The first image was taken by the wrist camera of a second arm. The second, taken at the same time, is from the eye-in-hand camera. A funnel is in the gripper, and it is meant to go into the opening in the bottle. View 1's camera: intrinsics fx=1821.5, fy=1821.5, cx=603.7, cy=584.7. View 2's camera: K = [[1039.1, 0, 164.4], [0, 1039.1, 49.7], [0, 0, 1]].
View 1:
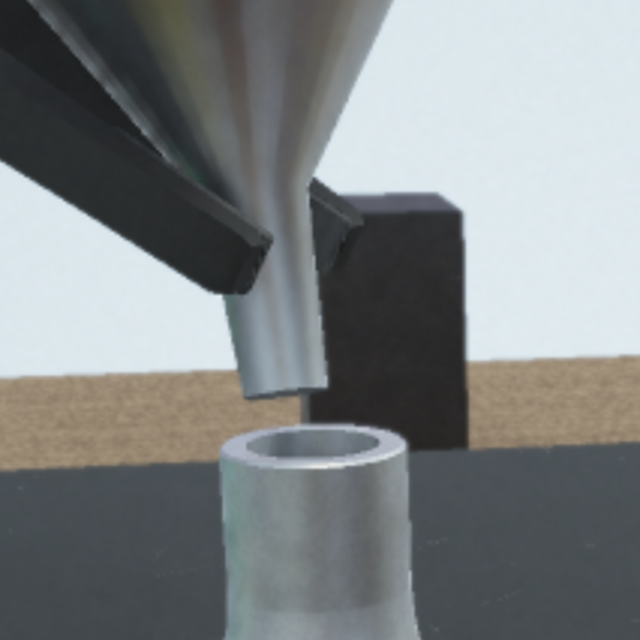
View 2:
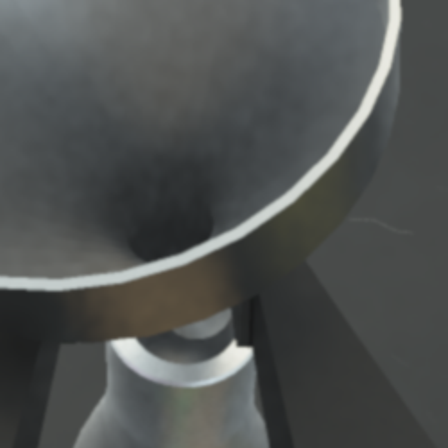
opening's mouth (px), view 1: [313, 443]
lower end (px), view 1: [285, 393]
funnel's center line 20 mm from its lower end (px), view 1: [259, 220]
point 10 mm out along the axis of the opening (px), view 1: [309, 358]
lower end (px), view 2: [197, 303]
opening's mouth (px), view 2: [184, 315]
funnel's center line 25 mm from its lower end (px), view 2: [165, 216]
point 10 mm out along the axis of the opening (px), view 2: [186, 270]
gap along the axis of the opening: 6 mm
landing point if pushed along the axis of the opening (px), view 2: [195, 330]
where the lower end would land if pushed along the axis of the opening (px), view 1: [288, 444]

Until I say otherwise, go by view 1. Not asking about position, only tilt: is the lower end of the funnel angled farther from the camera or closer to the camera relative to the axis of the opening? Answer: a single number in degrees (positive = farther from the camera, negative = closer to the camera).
-16

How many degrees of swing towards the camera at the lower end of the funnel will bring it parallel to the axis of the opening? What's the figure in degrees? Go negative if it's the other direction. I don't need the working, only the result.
-16

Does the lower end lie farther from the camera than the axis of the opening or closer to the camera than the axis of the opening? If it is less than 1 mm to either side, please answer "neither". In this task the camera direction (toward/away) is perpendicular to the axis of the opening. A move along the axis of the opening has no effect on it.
neither

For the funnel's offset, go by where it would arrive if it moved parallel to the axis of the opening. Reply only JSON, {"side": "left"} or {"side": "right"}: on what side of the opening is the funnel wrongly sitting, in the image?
{"side": "left"}

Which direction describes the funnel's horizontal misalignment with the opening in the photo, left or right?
Left

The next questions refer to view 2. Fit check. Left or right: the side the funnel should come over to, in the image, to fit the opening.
Left

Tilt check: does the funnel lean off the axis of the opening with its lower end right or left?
right

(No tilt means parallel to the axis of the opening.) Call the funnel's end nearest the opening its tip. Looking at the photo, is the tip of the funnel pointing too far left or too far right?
It's pointing too far right.
